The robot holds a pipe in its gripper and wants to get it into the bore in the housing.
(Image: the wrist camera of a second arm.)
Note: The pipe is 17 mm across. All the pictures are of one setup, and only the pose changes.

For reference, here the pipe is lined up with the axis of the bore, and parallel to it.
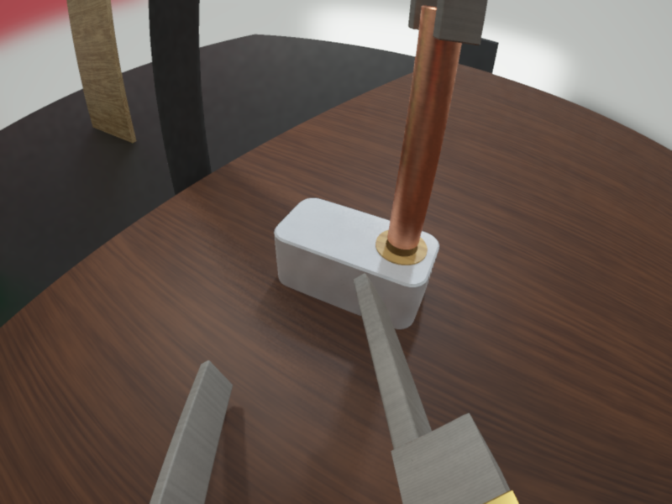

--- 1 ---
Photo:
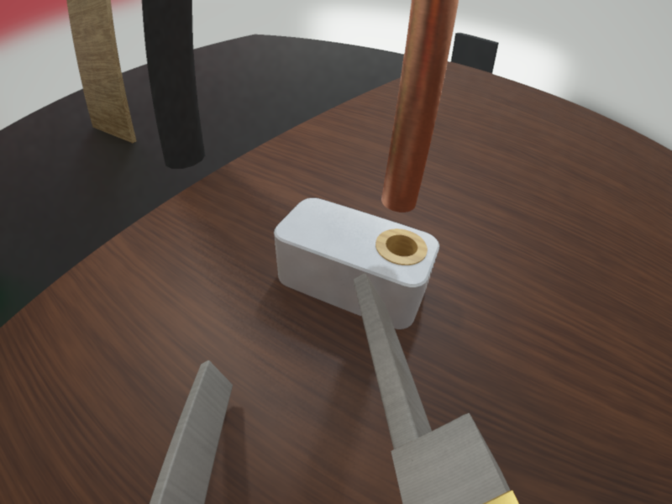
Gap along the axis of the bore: 27.4 mm

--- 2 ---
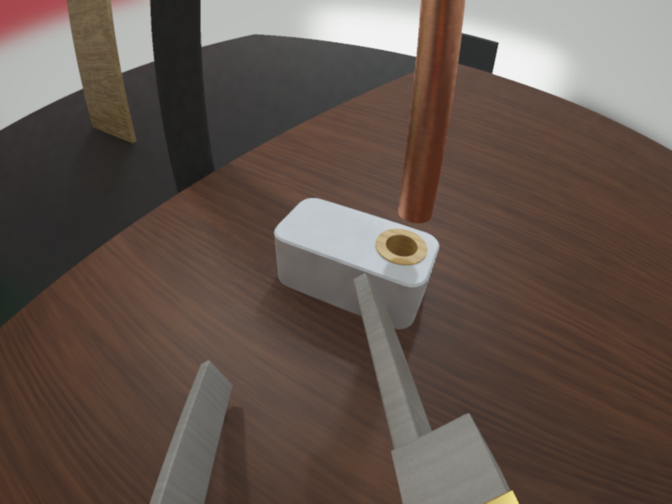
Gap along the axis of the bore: 21.7 mm

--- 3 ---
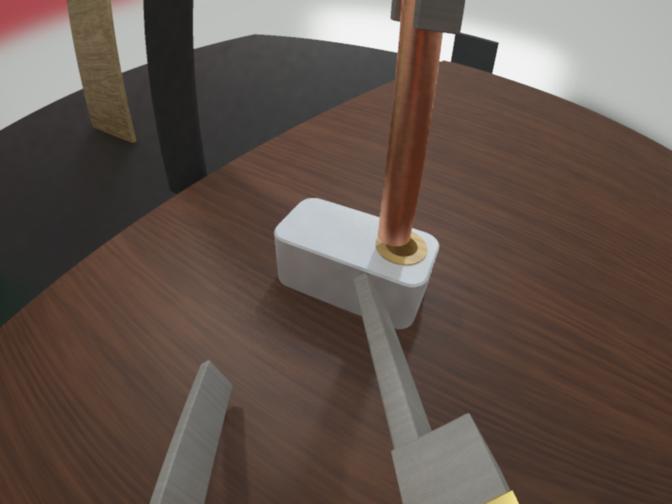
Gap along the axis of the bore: 7.1 mm

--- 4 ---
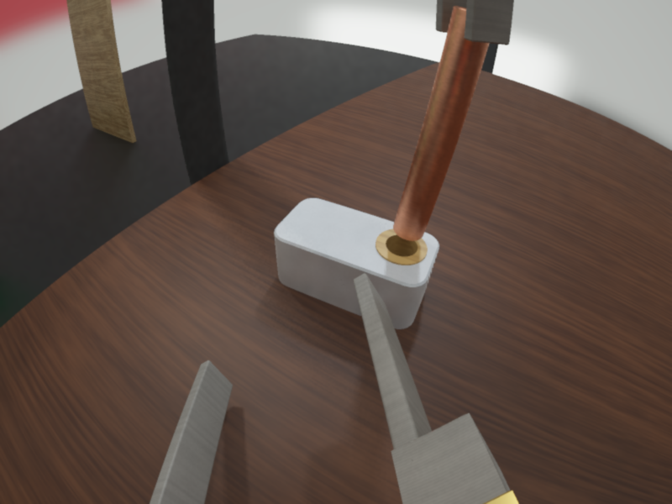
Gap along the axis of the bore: 6.6 mm

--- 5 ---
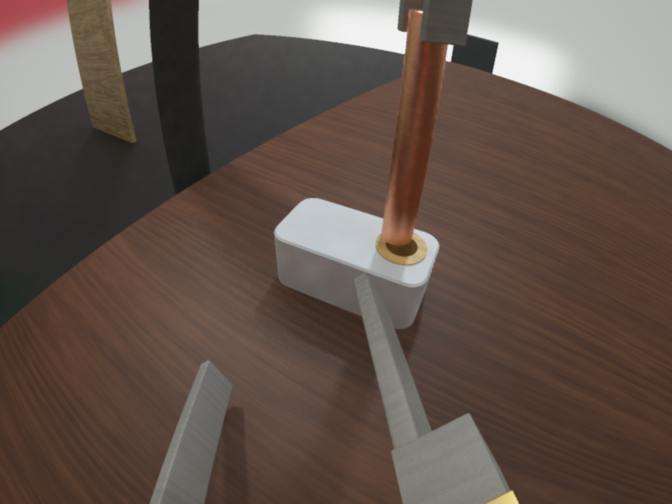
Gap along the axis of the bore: 2.4 mm

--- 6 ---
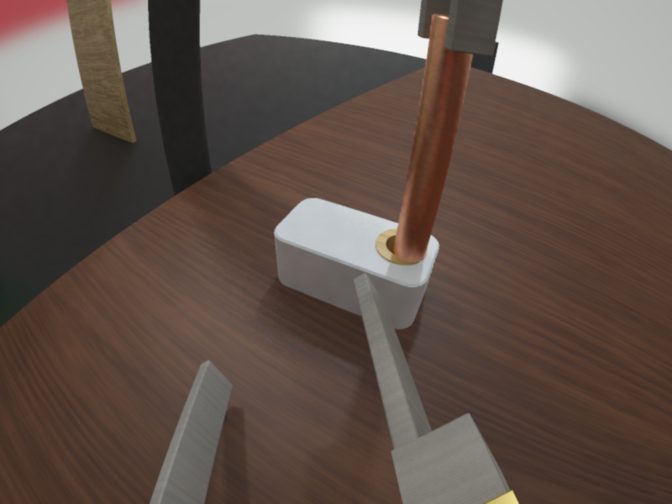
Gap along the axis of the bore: 2.5 mm

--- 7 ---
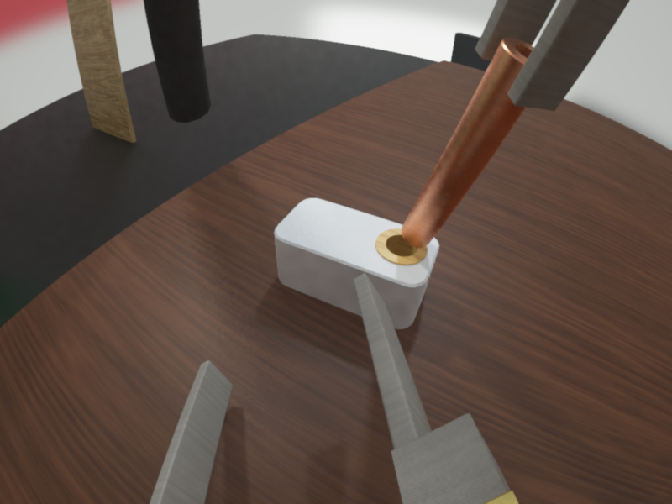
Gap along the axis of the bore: 6.7 mm
